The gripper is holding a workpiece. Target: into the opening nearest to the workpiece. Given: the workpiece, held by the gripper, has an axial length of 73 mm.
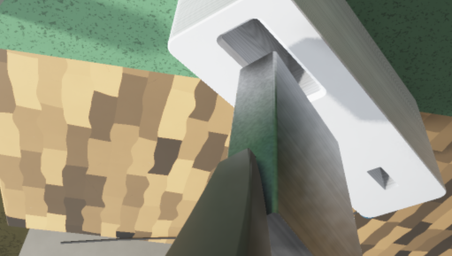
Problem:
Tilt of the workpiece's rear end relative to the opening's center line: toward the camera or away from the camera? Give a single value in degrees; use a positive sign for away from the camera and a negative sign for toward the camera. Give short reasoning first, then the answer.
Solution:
If it were straight, the workpiece would be seen about 52° from end-on
It's seen about 34° from end-on
Its rear end leans 52 - 34 = 18° toward the camera, so its leading end points away from the camera
Final answer: -18
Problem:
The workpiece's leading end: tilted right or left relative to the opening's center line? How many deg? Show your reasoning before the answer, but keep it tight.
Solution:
Leading end at (291, 108)
50 mm back along its center line: (297, 213)
If it were straight, that would be at (299, 244)
The difference has a component of 0.8 px left
At about 3.51 px/mm, that's 0.8 / 3.51 = 0.2 mm
Its rear end leans asin(0.2 / 50) = 0° that way
Final answer: 0 degrees
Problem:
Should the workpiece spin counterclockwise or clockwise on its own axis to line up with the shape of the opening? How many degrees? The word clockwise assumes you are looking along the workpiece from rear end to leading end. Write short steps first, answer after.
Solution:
Across its leading end, its midline runs from (273, 117) to (309, 99)
Matched to the opening, that would run from (273, 118) to (308, 98)
So it's rolled about 2° clockwise
Final answer: Counterclockwise, 2 degrees
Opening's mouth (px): (274, 68)
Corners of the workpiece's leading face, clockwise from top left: (238, 70), (275, 49), (339, 144), (305, 160)
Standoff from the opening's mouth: 19.6 mm
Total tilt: 17 degrees
